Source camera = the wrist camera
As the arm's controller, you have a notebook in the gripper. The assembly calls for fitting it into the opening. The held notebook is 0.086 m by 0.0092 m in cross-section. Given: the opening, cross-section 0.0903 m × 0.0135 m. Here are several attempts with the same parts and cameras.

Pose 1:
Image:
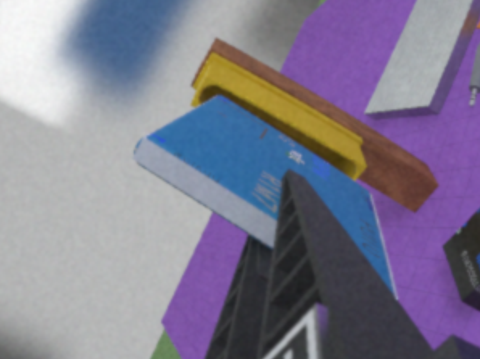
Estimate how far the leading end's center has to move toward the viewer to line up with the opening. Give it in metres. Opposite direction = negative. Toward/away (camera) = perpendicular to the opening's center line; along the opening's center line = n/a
-0.002
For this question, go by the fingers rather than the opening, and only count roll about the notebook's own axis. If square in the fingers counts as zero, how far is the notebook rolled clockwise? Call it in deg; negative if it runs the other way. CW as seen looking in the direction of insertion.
-1
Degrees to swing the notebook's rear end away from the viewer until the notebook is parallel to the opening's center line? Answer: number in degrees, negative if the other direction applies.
14
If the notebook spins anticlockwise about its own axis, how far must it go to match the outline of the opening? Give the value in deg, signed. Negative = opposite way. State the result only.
0
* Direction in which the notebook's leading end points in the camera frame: [0.19, -0.34, 0.92]
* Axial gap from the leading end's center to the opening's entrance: 0.021 m

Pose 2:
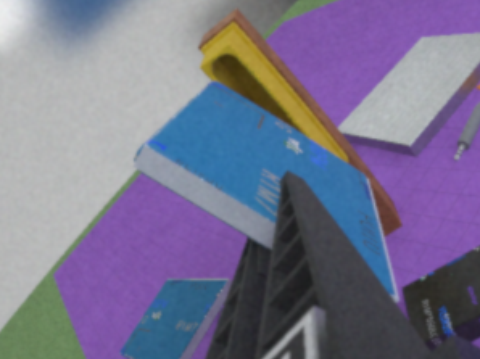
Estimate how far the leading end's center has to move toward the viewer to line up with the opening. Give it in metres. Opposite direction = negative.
0.000
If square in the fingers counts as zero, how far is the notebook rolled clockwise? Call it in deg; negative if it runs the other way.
0
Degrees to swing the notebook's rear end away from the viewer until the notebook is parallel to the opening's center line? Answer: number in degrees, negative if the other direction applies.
9
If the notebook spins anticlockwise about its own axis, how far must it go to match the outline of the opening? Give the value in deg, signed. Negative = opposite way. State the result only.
-20
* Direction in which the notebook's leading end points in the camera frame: [0.16, -0.43, 0.89]
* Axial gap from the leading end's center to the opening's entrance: 0.007 m

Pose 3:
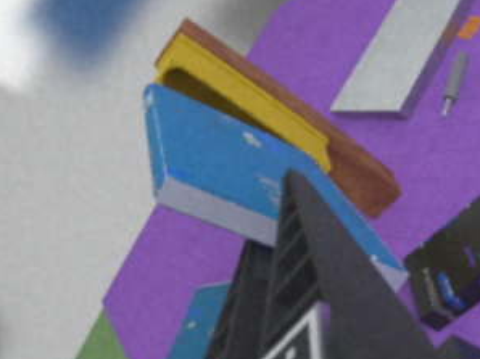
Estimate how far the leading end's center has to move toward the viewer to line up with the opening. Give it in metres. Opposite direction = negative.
-0.004
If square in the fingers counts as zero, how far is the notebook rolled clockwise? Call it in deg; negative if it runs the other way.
1
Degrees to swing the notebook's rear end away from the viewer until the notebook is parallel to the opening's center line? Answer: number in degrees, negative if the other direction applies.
6
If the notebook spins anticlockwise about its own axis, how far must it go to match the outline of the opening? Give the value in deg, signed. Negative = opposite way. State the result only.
-8
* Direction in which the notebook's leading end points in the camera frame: [-0.18, -0.48, 0.86]
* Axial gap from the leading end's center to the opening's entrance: 0.008 m

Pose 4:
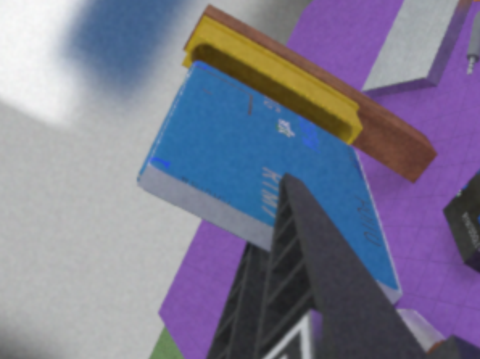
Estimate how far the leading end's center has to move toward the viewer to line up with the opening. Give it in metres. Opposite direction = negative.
0.000
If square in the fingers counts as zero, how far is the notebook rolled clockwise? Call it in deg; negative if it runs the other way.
0
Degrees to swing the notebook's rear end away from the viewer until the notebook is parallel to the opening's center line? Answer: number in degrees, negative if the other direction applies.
0
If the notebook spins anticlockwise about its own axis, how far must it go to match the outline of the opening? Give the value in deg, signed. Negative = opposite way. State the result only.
0
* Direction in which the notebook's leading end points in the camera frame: [0.07, -0.55, 0.83]
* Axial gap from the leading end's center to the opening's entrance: 0.021 m

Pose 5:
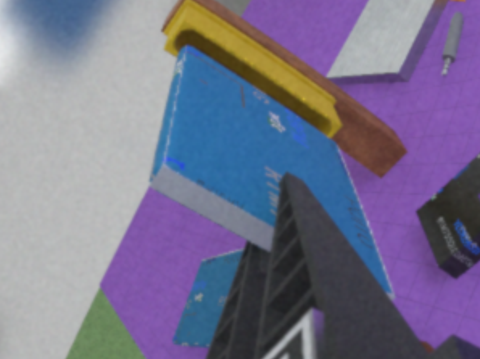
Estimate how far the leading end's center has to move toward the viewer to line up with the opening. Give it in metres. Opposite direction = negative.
0.000
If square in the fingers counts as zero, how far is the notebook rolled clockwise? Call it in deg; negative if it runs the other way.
6
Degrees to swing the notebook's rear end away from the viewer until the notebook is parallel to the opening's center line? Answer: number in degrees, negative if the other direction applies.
0
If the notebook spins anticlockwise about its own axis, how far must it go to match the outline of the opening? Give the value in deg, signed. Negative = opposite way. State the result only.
0
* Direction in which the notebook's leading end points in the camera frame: [-0.01, -0.60, 0.80]
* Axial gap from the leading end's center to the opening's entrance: 0.018 m

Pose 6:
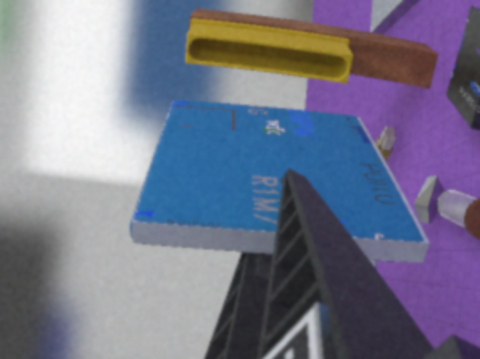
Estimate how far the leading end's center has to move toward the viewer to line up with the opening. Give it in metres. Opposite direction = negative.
0.009
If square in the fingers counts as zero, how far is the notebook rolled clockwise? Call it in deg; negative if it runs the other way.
-25
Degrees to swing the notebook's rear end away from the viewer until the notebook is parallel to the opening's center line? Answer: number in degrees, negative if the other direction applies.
1
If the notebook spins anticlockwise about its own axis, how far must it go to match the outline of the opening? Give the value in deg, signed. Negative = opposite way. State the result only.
-1
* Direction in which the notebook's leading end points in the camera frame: [0.02, -0.54, 0.84]
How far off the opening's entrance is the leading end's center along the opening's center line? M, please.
Can't tell exactly at this size: about 0.054 to 0.083 m. A closer look would help.

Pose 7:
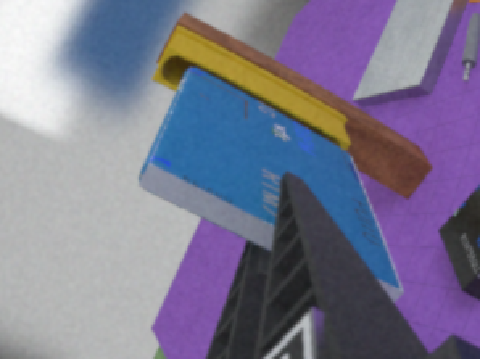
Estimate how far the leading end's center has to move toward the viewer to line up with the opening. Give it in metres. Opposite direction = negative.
0.003
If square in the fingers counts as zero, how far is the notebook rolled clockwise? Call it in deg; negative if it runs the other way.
0
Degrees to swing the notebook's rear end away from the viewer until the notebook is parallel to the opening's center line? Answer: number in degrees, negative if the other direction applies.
1
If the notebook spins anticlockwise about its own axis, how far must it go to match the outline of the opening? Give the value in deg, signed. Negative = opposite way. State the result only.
1
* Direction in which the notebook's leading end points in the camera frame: [0.04, -0.52, 0.85]
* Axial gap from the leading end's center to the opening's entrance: 0.000 m

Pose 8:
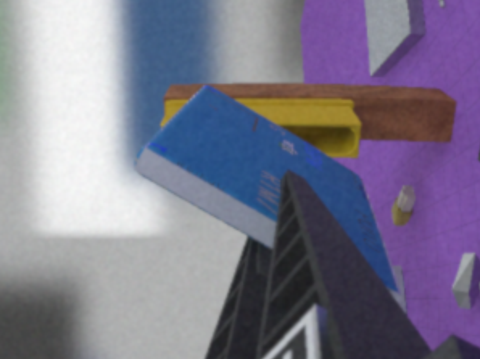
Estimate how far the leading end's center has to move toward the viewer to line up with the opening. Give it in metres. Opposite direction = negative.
-0.002
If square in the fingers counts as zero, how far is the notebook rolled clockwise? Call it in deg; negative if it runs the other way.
-1
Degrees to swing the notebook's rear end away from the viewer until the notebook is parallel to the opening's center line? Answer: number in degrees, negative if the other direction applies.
5
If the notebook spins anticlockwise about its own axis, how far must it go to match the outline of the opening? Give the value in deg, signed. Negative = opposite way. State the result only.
30
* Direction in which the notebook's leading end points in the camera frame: [0.12, -0.41, 0.90]
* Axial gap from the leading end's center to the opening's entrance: 0.005 m
